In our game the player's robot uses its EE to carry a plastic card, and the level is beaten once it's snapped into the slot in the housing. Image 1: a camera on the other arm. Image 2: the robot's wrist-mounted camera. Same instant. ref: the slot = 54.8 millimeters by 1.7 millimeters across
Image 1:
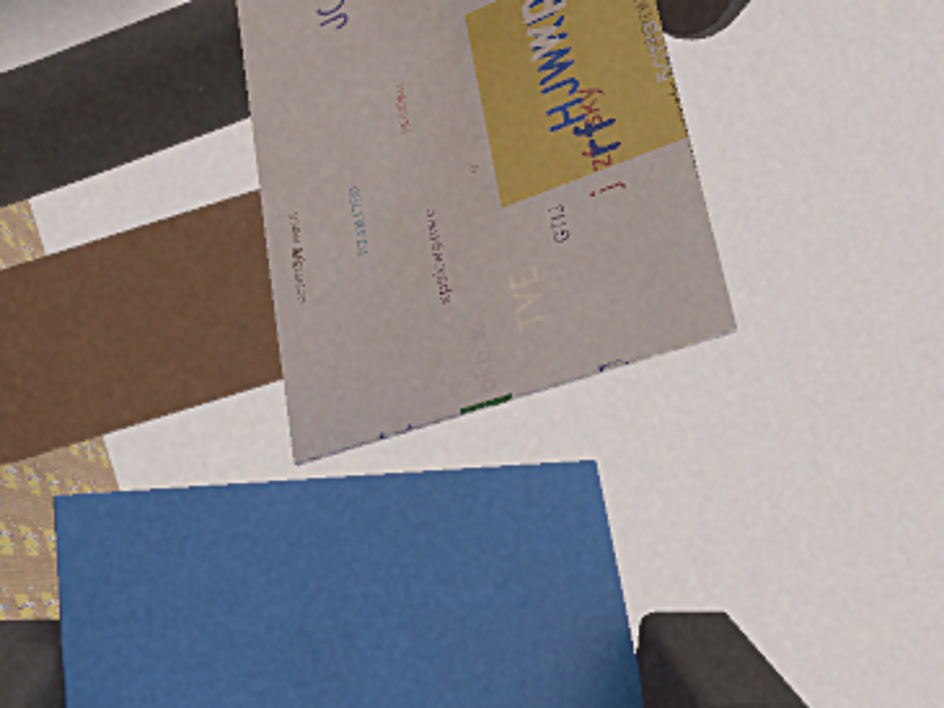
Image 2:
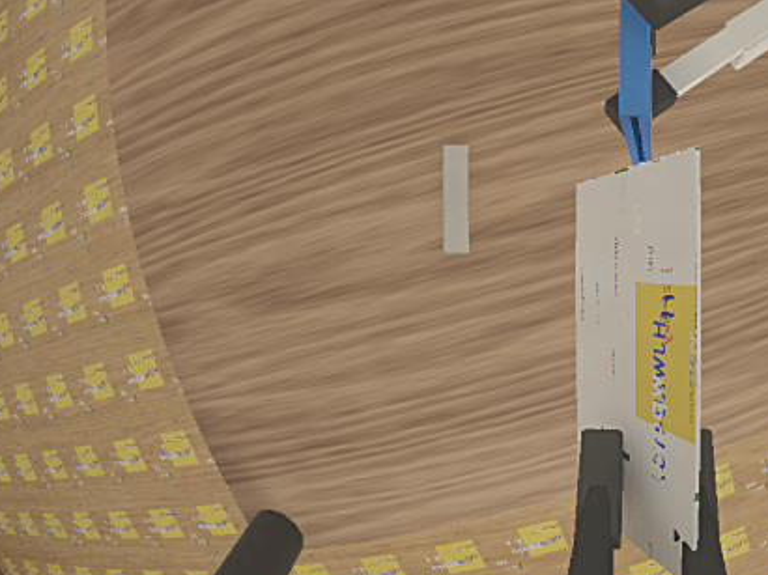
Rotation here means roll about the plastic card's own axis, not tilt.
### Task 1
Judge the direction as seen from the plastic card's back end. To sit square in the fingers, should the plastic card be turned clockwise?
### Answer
no

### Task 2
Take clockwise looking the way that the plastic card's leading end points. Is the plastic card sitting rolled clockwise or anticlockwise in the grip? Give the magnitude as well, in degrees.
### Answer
clockwise, 30°

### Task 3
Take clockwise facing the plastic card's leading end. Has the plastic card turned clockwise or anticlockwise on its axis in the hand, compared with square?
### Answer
anticlockwise

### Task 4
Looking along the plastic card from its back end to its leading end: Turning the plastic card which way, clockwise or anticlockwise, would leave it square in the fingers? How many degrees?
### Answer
anticlockwise, 30°

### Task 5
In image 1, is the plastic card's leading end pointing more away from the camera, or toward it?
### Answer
toward
